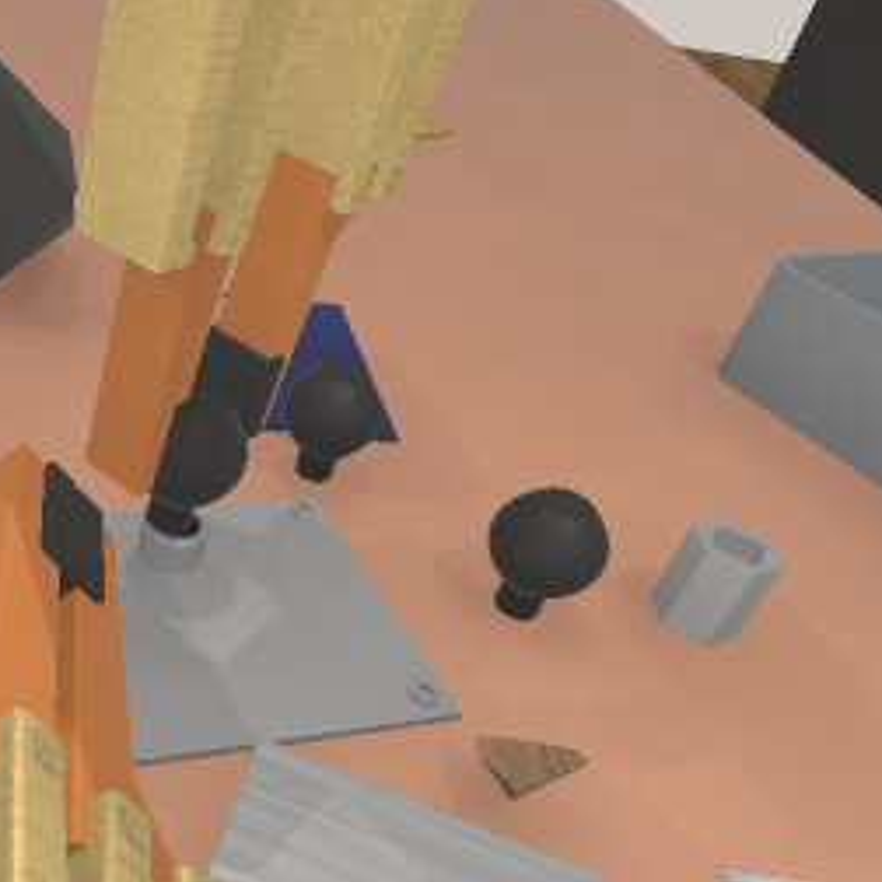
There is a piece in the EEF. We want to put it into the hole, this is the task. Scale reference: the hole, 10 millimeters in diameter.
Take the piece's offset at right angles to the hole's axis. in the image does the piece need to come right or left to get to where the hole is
right
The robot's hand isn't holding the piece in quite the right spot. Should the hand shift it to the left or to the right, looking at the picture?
It should shift it to the right.
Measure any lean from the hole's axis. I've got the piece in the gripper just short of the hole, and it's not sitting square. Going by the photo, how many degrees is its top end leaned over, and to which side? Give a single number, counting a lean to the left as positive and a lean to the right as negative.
-4°
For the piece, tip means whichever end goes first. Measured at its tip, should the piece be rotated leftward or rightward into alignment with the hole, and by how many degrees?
Rightward, 4°
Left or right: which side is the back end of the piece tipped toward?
Right
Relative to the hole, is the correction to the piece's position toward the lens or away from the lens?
Away from the lens
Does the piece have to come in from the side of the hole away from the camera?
No
